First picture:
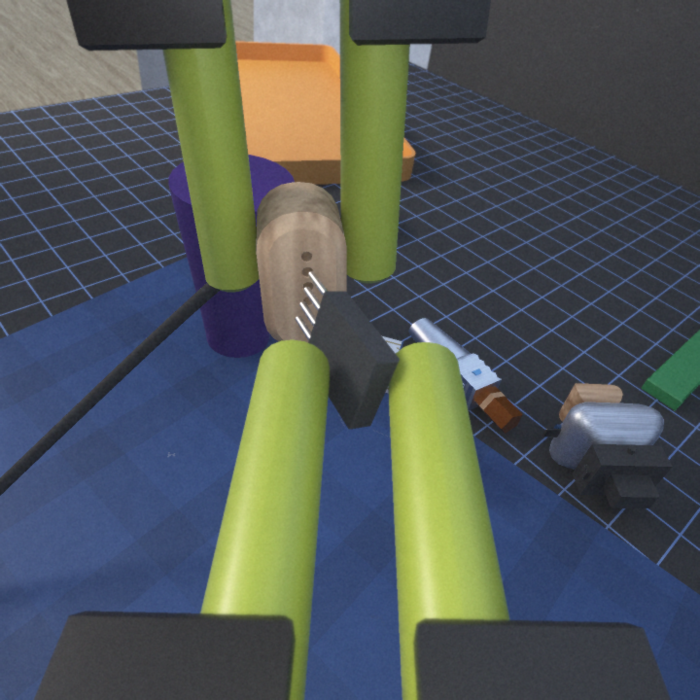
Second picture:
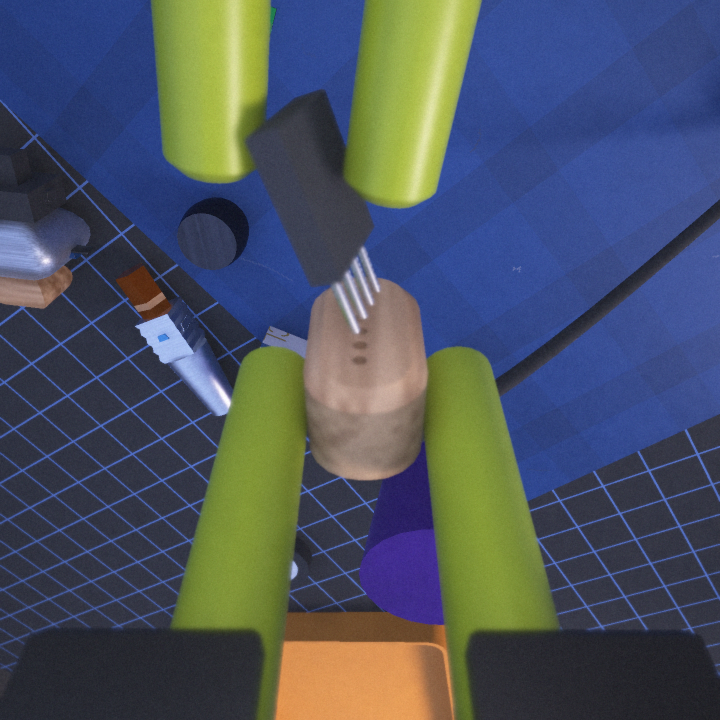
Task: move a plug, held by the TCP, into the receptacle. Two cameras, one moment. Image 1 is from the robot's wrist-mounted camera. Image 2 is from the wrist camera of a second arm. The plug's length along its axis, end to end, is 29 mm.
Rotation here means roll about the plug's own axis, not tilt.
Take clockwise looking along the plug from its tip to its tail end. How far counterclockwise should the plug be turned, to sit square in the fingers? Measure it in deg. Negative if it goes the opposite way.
-19
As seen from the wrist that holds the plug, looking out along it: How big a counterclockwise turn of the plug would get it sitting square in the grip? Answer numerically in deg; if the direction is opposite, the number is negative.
19
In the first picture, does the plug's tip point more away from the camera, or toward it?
away
